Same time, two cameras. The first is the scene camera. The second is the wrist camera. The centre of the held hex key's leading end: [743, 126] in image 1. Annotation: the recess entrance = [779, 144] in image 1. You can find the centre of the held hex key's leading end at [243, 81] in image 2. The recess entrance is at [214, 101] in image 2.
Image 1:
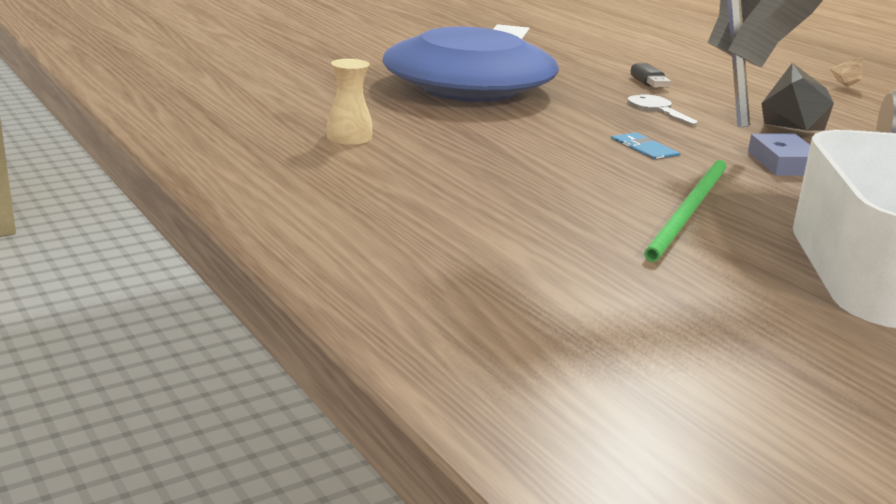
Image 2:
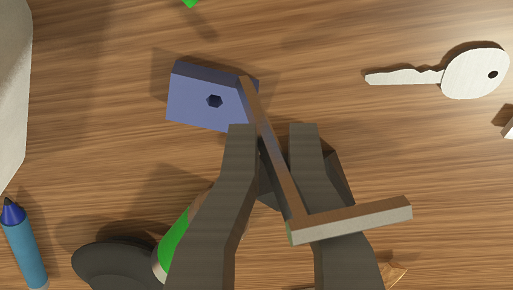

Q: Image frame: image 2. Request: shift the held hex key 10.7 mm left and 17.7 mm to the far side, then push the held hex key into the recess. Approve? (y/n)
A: No. Tilt the held hex key's rear end 13° left and 9° to the far side, pivoting on its tip. Turn it 18° clockwise, as seen from its rear end. Then make that move, and push it straight in.
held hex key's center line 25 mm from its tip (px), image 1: [740, 81]
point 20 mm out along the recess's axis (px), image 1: [786, 109]
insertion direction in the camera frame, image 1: [-0.05, 0.91, 0.42]
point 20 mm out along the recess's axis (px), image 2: [208, 131]
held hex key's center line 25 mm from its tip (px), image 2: [256, 115]
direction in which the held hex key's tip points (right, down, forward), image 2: [-0.22, -0.60, 0.77]
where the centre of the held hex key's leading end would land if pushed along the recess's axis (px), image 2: [244, 72]
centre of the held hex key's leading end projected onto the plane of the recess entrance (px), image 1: [741, 138]
